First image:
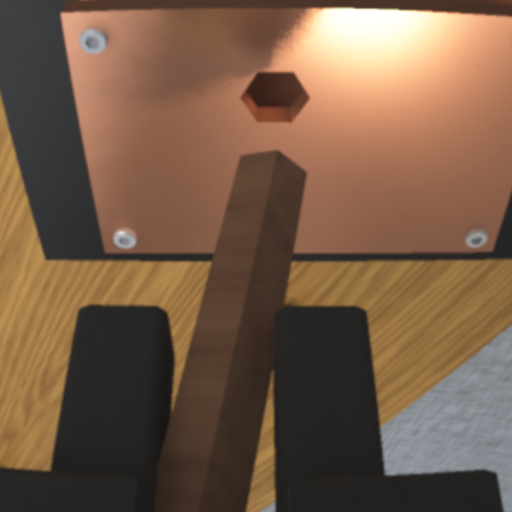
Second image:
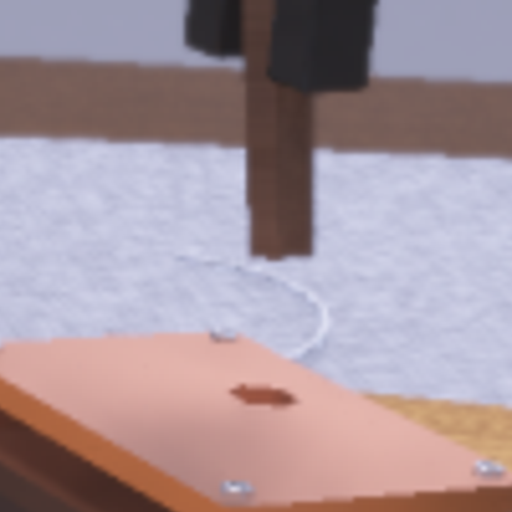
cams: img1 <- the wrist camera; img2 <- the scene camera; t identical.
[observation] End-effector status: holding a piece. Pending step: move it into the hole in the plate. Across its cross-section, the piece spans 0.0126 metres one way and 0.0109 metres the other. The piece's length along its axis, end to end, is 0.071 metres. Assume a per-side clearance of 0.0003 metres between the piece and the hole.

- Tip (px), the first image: [270, 177]
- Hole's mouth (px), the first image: [275, 97]
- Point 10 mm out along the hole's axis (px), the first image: [276, 129]
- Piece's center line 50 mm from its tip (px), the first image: [205, 468]
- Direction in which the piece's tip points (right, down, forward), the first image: [0.17, -0.72, 0.67]
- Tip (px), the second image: [282, 255]
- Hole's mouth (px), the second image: [263, 395]
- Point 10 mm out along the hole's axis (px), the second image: [271, 339]
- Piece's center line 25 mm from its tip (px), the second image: [279, 102]
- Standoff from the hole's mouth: 2.40 cm
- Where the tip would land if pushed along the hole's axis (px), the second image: [262, 393]
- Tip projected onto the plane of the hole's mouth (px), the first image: [267, 94]

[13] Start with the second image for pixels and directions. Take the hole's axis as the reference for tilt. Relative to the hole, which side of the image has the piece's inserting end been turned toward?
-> Right

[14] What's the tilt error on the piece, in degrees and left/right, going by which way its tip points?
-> 9° right

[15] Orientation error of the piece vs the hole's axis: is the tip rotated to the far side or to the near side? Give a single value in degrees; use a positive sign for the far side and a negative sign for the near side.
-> -5

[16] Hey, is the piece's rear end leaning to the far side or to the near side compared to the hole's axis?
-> Far side

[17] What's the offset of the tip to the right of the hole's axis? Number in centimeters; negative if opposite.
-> -0.02

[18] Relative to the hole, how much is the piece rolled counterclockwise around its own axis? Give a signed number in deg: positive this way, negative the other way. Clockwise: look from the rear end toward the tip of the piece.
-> 19

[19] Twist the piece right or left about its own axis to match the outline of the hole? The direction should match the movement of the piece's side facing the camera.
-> Left

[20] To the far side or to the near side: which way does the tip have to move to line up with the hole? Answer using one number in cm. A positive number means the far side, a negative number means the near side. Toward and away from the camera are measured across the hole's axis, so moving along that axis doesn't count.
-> -0.16

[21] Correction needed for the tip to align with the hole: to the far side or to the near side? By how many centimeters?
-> Near side, 0.16 cm

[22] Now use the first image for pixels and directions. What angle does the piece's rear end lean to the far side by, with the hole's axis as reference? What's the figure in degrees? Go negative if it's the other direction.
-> 4

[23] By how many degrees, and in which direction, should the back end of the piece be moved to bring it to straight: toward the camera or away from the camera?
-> 4°, toward the camera
